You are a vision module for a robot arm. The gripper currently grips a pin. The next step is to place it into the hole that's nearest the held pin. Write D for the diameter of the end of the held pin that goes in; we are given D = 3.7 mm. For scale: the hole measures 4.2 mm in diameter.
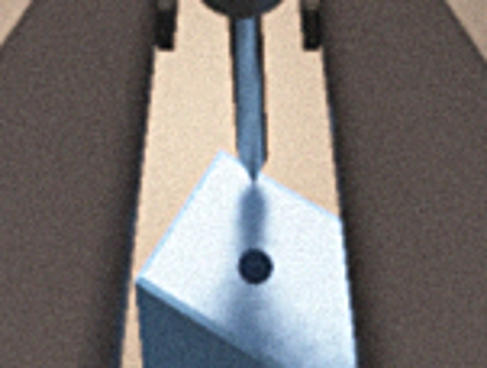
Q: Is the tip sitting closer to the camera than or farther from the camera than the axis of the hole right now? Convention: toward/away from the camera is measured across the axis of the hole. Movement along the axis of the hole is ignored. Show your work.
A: Tip at [253, 180], hole at [255, 266]
Gap along the axis ≈ 0.2 mm
Pushed straight in, it lands at [253, 180]
Its miss has a component of 85.6 px farther from the camera
Scale that way ≈ 8.36 px/mm
Offset = 85.6 / 8.36 = 10.2 mm
=> Farther
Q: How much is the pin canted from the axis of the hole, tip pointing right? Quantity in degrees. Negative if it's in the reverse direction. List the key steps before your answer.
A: Tip at [253, 180]
30 mm back along its center line: [245, 28]
If it were straight, that would be at [260, 47]
The difference has a component of 15.7 px left
At about 9.56 px/mm, that's 15.7 / 9.56 = 1.6 mm
Its top leans asin(1.6 / 30) = 3° that way, so its tip points right
=> +3
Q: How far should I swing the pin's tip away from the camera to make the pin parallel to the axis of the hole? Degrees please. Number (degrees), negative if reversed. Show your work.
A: If it were straight, the pin would be seen about 26° from end-on
It's seen about 30° from end-on
Its top leans 30 - 26 = 4° farther from the camera, so its tip points closer to the camera
=> +4
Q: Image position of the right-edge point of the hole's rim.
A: [273, 267]
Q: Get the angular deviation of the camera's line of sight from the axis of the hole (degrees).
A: 23°
